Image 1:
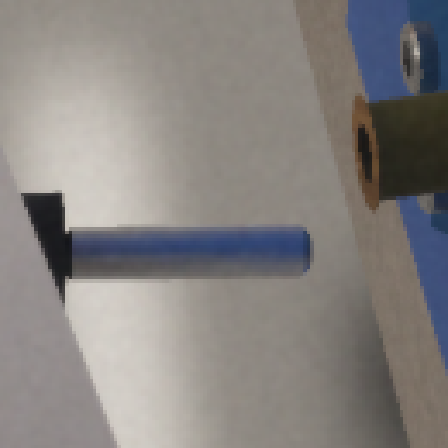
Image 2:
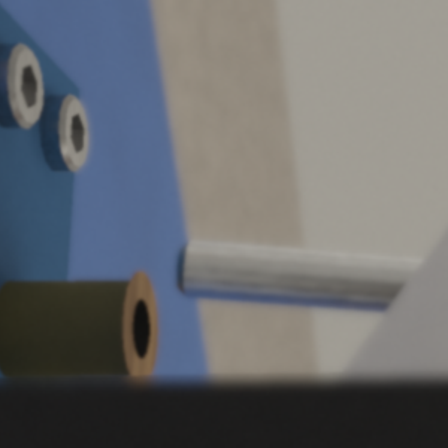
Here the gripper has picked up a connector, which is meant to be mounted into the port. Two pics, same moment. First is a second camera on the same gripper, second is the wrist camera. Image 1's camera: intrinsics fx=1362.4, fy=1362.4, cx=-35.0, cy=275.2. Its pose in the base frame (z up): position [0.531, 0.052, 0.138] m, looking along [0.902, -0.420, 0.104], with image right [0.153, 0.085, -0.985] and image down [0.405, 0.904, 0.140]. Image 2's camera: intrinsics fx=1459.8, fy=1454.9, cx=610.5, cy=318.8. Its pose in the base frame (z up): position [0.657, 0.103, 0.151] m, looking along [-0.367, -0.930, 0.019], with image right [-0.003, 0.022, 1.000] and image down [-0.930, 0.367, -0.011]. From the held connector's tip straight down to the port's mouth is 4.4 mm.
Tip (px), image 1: (307, 251)
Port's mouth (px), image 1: (366, 153)
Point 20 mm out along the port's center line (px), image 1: (84, 194)
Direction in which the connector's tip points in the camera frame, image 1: [1.00, -0.01, -0.02]
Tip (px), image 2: (179, 267)
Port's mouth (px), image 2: (140, 328)
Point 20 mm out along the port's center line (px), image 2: (424, 325)
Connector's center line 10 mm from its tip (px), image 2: (331, 280)
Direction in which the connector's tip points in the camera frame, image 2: [-0.99, -0.08, -0.14]
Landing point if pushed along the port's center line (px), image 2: (112, 268)
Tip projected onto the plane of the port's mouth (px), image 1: (368, 242)
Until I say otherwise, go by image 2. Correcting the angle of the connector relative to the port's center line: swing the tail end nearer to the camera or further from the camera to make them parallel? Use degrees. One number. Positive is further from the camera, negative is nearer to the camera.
-7
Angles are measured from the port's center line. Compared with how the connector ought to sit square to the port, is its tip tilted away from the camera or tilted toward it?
Toward it
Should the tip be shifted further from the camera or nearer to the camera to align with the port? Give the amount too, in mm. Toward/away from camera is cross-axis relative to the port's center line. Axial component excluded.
Further, 6 mm
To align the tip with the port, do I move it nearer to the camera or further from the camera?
Further
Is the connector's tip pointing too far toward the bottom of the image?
No
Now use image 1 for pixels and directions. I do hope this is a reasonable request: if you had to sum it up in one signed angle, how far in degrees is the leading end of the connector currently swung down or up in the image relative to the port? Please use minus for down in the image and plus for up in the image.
-7°
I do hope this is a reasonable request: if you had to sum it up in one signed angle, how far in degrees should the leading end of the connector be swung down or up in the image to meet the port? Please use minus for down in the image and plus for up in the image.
+7°
